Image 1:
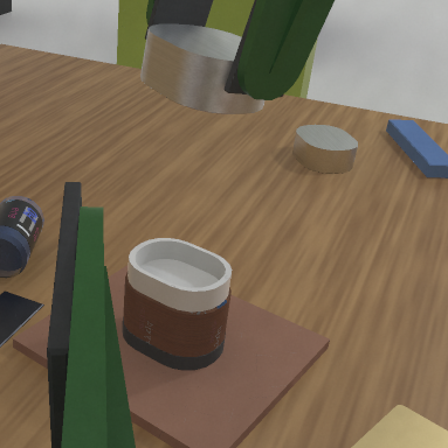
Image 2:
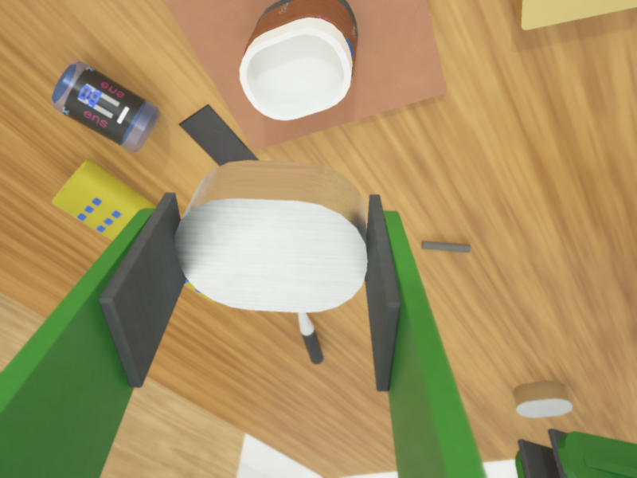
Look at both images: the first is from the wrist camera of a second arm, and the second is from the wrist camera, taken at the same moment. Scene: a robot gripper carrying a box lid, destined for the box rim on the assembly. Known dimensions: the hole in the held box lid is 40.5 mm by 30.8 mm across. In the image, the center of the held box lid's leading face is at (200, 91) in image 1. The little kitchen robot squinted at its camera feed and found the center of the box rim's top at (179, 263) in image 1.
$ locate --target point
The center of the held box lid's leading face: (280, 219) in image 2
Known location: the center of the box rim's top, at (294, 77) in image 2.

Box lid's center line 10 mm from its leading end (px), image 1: (207, 60)
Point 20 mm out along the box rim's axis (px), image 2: (286, 106)
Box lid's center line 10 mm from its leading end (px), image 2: (274, 244)
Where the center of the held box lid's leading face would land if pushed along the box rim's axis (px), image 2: (310, 85)
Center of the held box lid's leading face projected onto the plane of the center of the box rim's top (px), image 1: (182, 272)

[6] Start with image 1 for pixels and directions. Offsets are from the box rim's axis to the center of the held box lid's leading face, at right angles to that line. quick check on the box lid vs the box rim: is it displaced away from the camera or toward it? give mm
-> toward the camera, 6.2 mm

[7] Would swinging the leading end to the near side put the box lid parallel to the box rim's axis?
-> No

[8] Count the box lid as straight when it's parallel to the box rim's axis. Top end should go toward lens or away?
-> toward

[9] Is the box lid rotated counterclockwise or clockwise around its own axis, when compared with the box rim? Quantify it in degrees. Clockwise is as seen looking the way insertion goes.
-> 21.6 degrees clockwise
